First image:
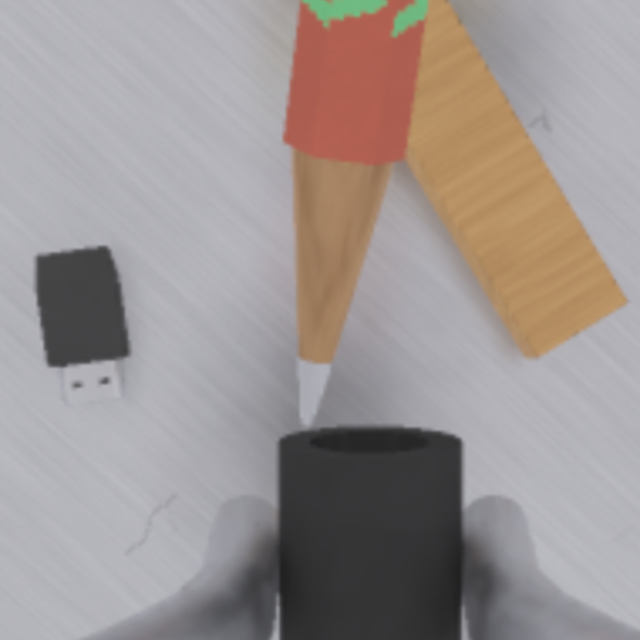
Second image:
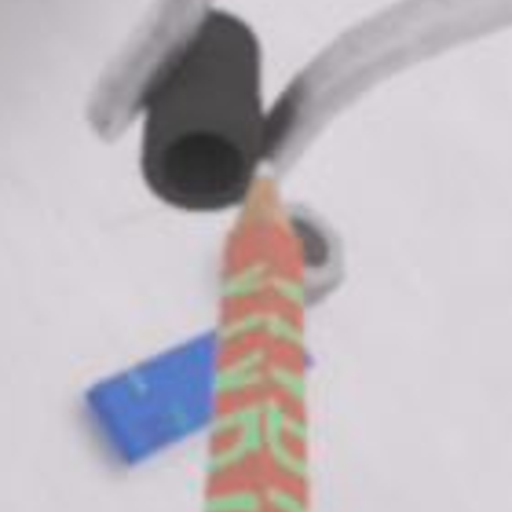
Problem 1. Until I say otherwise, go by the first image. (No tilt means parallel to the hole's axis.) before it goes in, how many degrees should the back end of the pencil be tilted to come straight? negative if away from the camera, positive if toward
-9°

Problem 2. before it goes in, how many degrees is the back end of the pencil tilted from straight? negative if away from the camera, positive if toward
+9°

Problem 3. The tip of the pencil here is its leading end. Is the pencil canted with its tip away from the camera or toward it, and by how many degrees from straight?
Tip away from the camera, 9°

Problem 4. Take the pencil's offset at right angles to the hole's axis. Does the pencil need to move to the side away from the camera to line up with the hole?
Yes

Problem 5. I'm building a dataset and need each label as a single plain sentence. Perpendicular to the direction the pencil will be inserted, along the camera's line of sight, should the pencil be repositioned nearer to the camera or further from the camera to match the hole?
It should be repositioned further from the camera.

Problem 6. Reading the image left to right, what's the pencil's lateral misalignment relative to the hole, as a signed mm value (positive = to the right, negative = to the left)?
-5.1 mm

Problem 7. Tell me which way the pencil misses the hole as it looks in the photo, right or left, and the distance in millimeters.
Left, 5.1 millimeters

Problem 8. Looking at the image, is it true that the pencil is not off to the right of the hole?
Yes

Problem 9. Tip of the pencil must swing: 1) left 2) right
2

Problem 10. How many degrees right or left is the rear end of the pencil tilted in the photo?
8° right.
